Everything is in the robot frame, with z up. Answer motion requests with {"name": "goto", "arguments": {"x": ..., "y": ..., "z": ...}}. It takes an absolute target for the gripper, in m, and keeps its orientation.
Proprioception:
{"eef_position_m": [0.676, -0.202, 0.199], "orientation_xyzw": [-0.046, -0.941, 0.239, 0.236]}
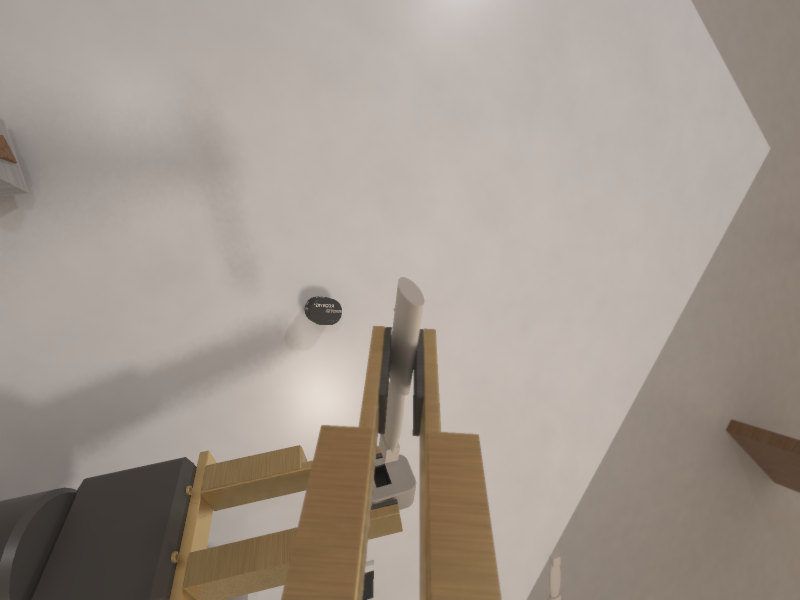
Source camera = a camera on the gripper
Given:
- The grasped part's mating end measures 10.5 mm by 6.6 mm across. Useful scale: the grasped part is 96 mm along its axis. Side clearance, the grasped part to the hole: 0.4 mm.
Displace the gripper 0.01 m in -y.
{"name": "goto", "arguments": {"x": 0.676, "y": -0.212, "z": 0.199}}
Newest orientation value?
[-0.046, -0.941, 0.239, 0.236]
